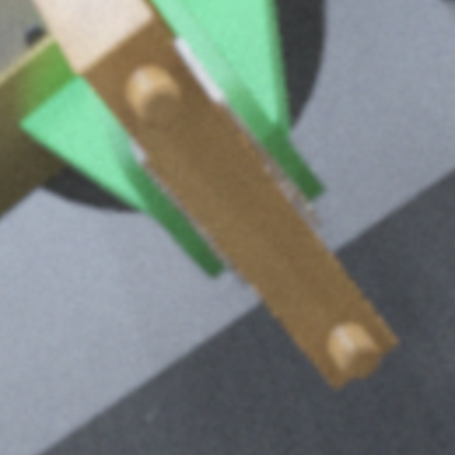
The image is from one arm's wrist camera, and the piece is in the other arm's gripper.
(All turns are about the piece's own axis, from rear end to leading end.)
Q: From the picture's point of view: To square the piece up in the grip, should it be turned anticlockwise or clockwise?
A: Anticlockwise

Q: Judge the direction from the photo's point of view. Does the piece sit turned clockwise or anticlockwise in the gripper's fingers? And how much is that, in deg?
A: Clockwise, 2.0 deg
